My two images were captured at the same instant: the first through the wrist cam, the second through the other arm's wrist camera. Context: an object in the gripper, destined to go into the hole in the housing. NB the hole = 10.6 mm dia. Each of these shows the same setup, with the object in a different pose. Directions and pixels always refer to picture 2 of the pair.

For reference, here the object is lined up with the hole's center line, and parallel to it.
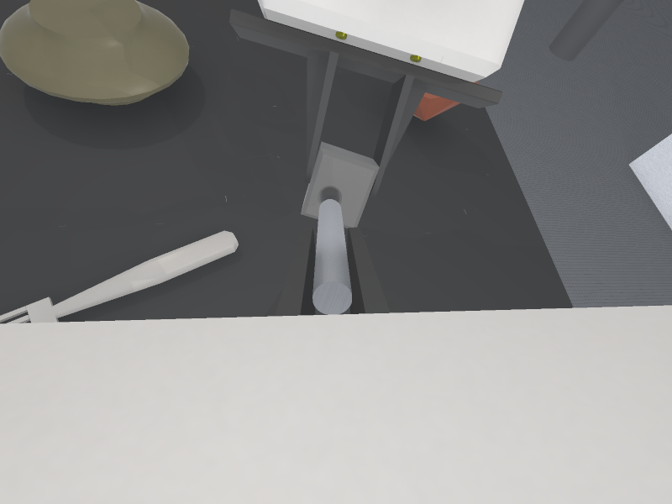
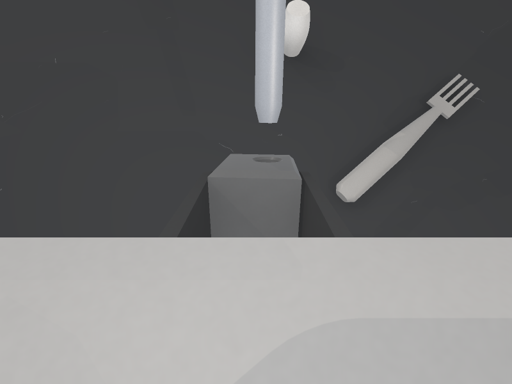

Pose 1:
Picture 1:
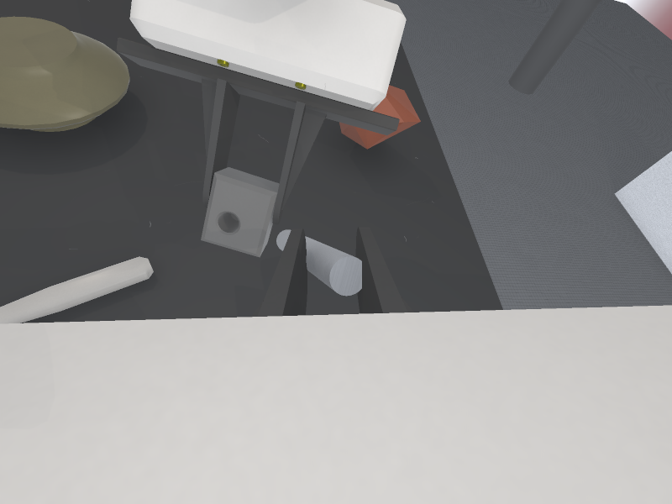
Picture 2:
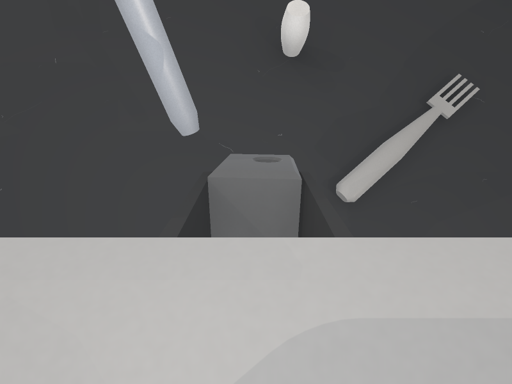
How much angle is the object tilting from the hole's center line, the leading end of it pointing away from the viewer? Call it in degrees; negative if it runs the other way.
13.8

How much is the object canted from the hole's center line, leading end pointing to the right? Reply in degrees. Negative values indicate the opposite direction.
17.1

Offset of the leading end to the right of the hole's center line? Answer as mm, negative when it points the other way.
-30.0

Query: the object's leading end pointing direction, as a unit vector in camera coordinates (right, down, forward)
[0.26, 0.81, 0.53]

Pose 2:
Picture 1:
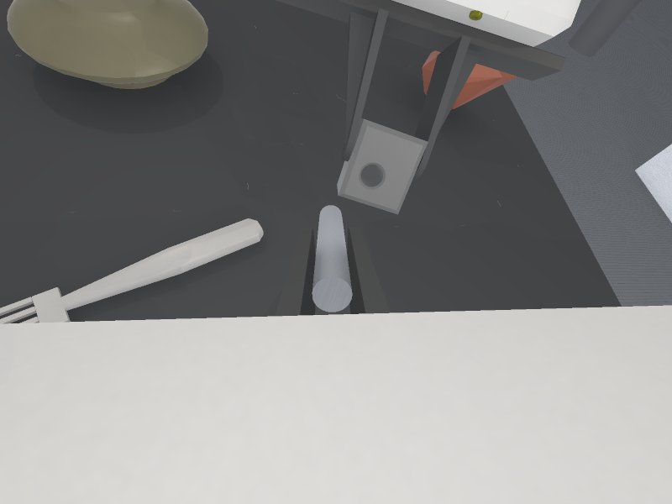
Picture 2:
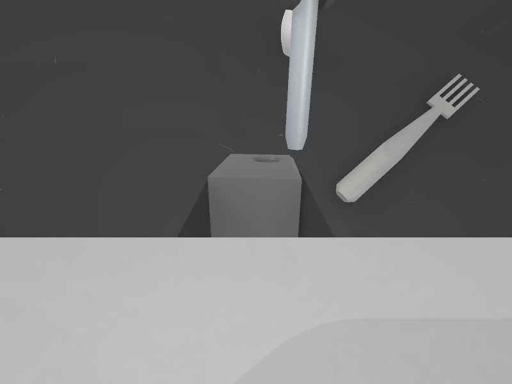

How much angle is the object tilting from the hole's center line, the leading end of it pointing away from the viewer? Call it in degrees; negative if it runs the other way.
1.5

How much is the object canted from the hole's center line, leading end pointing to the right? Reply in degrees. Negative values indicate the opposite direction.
-0.7

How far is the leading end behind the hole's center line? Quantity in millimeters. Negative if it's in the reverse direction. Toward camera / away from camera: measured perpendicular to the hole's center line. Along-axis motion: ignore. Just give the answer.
22.7

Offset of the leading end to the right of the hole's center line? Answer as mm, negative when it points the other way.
12.2

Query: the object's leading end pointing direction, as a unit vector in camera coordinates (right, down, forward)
[-0.02, 0.94, 0.34]

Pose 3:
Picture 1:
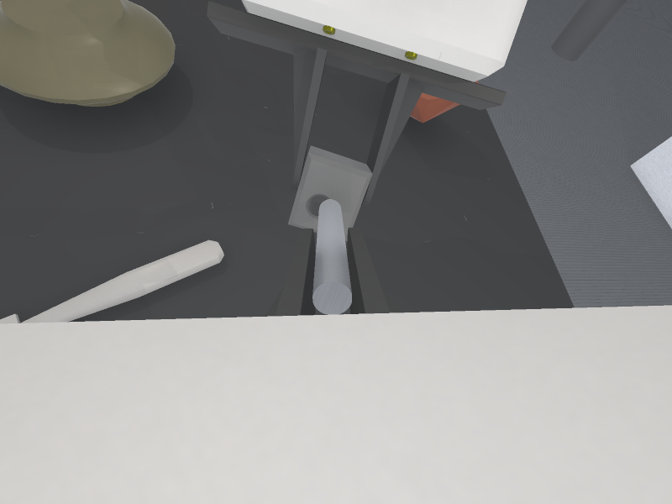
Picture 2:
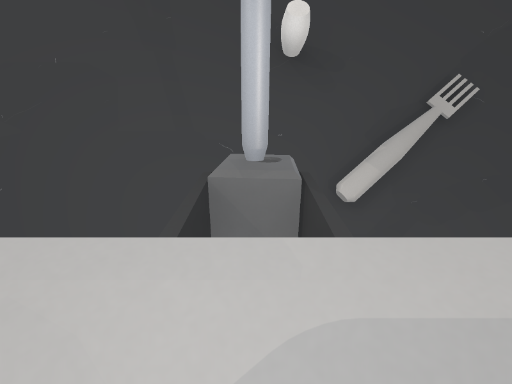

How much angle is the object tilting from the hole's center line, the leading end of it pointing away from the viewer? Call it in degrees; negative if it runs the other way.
-0.1

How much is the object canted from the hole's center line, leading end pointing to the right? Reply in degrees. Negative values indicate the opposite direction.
0.1

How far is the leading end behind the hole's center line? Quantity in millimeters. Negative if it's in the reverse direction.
-1.7

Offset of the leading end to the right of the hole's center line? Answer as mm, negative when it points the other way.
-5.0

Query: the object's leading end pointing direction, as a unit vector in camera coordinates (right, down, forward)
[-0.01, 0.95, 0.31]

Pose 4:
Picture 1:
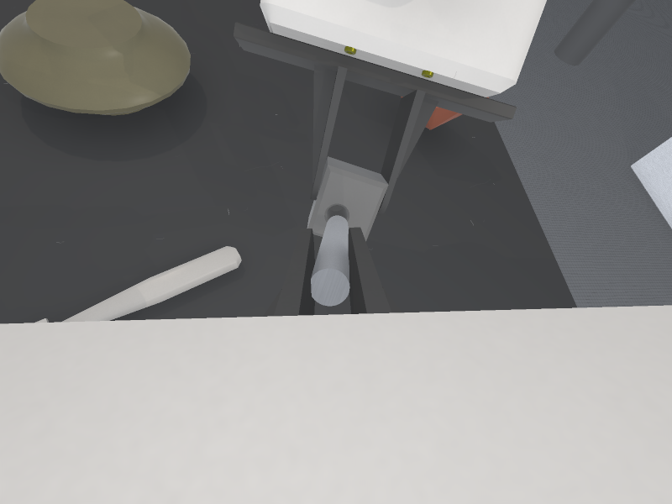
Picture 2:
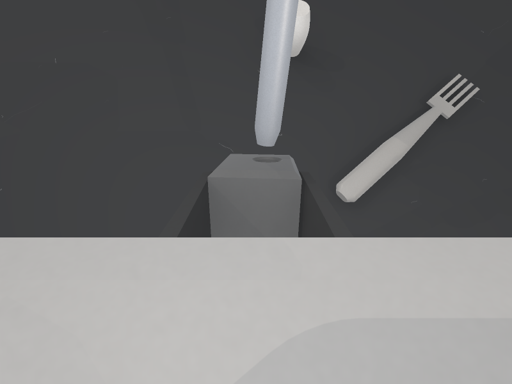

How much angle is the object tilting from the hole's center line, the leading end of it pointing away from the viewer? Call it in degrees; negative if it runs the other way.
7.3

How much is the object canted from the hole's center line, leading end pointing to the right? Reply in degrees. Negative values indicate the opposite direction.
-5.5

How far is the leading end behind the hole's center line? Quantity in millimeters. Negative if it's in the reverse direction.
1.8

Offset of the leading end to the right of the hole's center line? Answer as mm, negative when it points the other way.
-0.8

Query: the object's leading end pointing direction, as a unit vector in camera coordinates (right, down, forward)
[-0.10, 0.90, 0.43]
